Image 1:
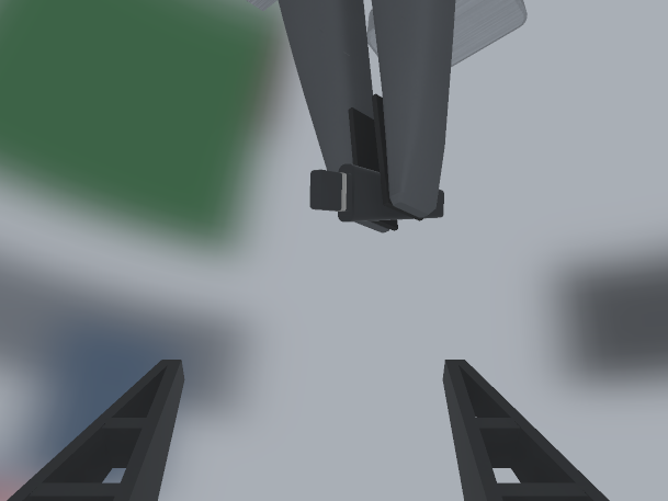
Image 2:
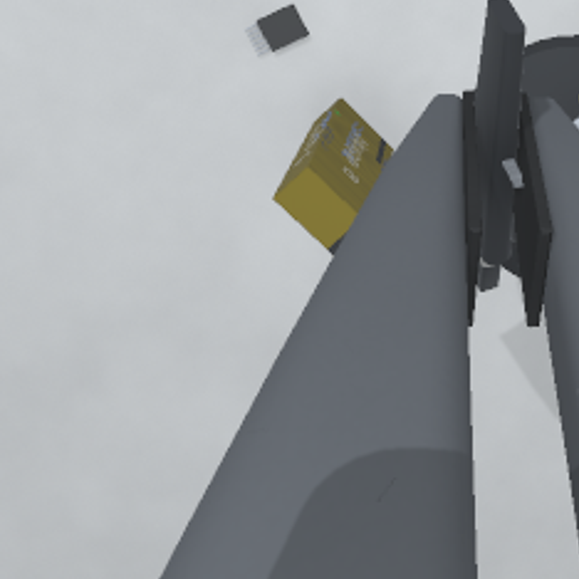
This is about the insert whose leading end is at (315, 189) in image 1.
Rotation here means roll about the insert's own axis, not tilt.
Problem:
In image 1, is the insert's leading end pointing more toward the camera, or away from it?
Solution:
toward
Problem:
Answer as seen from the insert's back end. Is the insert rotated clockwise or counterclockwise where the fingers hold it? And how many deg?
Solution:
18.3 degrees counterclockwise
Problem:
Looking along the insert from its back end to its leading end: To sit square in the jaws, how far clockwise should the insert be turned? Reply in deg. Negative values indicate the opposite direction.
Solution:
18.3
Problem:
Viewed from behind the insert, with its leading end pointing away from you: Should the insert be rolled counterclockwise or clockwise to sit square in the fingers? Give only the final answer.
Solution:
clockwise
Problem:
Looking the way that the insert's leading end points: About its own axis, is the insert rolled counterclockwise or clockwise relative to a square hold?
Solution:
counterclockwise
